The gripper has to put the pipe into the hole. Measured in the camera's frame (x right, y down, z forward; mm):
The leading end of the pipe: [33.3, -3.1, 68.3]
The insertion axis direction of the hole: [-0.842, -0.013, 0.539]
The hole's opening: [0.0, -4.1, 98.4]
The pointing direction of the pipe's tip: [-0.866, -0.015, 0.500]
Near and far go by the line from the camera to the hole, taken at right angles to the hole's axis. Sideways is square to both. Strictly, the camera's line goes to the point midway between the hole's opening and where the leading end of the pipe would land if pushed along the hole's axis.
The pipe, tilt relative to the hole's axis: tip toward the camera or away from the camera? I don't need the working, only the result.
Toward
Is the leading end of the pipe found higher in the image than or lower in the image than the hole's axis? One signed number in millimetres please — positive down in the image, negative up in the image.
+0.2
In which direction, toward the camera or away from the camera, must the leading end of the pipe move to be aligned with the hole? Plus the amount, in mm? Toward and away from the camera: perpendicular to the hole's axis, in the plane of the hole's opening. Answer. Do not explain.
Away, 7.5 mm
